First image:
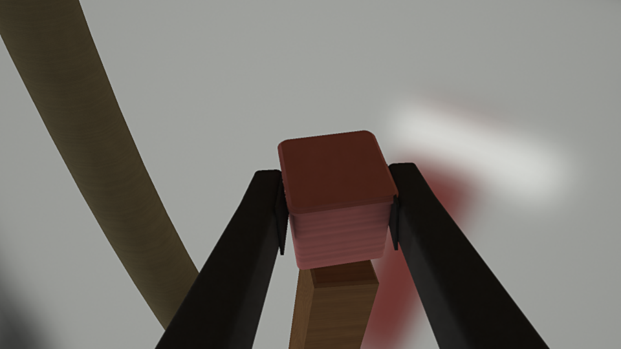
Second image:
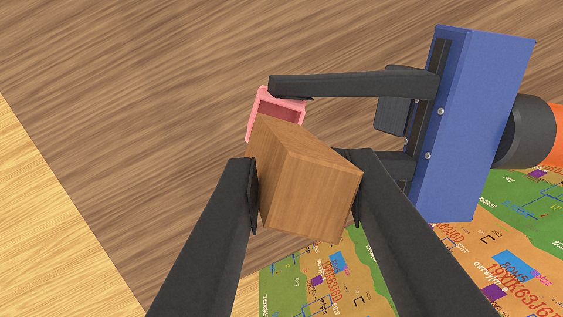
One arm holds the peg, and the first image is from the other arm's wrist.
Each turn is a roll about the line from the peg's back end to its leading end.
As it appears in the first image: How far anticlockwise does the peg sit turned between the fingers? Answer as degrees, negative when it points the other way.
22
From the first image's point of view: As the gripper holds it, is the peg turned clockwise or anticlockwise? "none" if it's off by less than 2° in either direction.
anticlockwise
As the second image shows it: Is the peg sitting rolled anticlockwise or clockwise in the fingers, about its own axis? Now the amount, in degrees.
clockwise, 22°
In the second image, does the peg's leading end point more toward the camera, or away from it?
away
